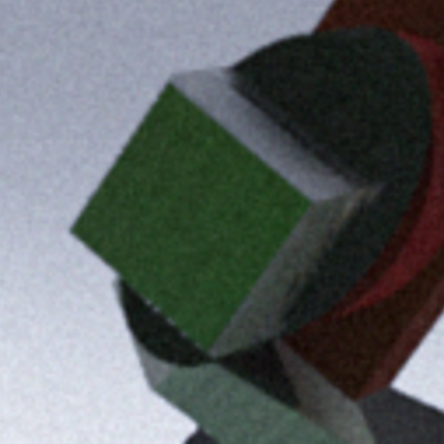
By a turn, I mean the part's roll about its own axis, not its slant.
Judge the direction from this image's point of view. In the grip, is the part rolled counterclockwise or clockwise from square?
Counterclockwise

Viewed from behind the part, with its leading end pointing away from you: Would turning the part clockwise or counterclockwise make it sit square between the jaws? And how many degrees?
11 degrees counterclockwise

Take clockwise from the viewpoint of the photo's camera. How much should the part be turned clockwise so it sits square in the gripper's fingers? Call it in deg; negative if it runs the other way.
11
